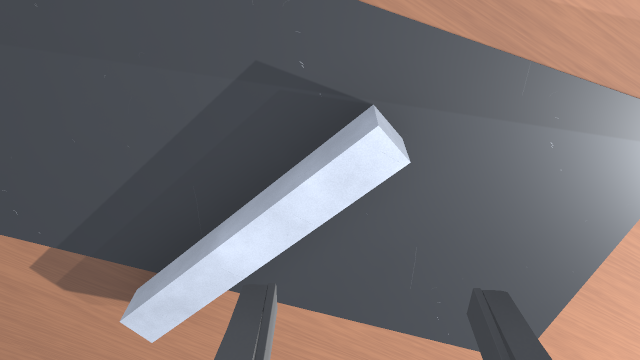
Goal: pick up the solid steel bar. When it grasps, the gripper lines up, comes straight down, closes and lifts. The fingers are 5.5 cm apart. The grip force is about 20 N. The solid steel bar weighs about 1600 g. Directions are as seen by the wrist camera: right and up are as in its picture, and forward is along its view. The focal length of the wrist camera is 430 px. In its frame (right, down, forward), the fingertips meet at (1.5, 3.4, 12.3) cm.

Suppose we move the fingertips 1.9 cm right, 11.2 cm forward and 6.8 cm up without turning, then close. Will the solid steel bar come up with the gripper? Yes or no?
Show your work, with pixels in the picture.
Open fingertips: (332, 116) and (433, 118)
Their height above the table: 2.1 cm
Way in: clear.
The fingers overlap it by 1.1 cm from their tips.
They meet a corner or a slope.
That's too steep for friction to hold.
Answer: No

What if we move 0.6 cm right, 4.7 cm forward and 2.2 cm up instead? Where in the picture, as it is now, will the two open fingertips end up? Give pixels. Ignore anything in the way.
(303, 207) and (442, 210)

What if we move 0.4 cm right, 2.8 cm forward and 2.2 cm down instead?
(295, 336) and (451, 340)

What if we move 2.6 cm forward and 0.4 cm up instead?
(284, 263) and (443, 267)

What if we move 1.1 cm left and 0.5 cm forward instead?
(240, 290) and (425, 295)
